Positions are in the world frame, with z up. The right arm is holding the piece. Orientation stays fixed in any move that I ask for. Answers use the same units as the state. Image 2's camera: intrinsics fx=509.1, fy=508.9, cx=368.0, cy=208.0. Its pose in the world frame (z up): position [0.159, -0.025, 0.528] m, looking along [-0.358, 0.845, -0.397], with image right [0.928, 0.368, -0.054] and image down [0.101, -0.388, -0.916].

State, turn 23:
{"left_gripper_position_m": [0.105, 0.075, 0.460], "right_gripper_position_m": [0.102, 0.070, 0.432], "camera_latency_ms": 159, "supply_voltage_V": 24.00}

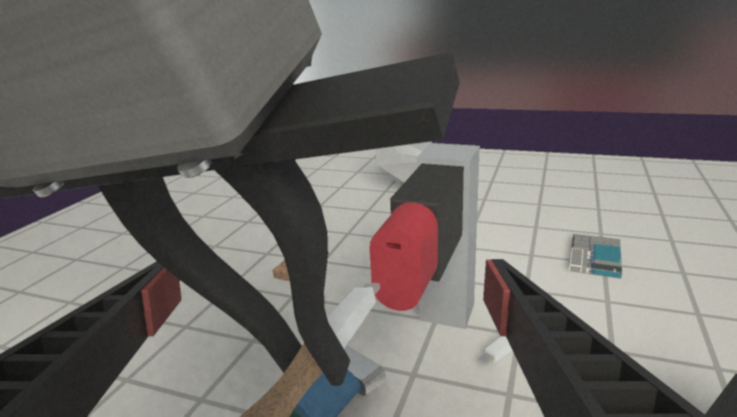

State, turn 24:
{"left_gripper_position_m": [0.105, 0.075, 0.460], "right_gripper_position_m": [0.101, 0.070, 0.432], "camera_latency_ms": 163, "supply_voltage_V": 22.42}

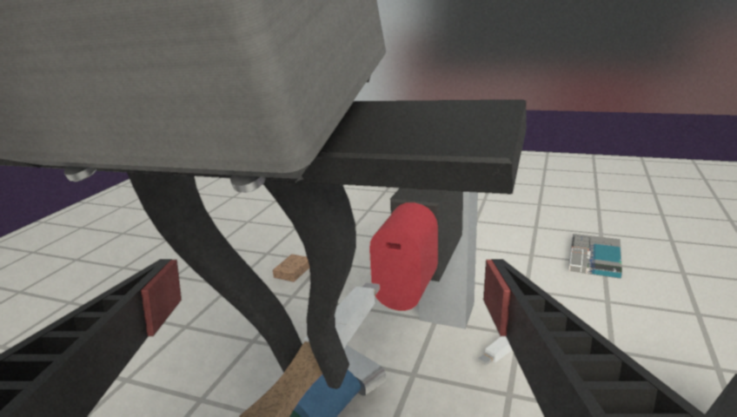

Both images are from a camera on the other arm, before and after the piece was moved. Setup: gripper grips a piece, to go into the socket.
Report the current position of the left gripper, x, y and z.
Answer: [0.105, 0.075, 0.460]
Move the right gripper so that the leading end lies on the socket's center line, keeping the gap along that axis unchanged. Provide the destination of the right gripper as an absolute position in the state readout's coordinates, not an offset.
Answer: [0.099, 0.070, 0.433]
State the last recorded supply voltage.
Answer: 22.42 V
